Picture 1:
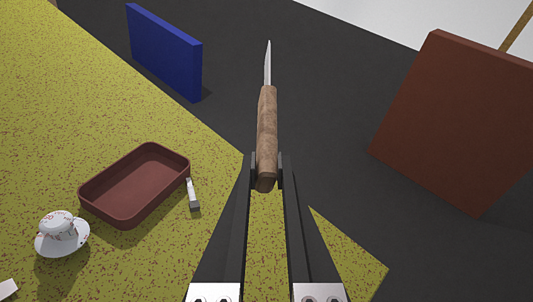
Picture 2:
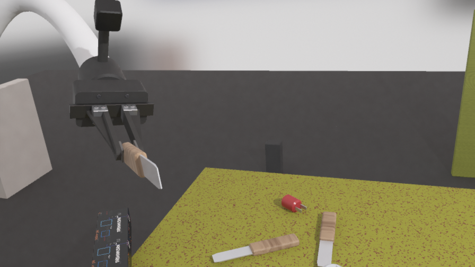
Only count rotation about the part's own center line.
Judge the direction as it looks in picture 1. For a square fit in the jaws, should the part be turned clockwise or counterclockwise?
Counterclockwise
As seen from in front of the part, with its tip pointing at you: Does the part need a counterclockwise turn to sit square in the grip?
No
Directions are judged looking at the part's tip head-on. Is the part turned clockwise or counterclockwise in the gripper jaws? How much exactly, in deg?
10.3° counterclockwise
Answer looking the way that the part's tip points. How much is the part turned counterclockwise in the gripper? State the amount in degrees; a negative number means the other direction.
-10.3
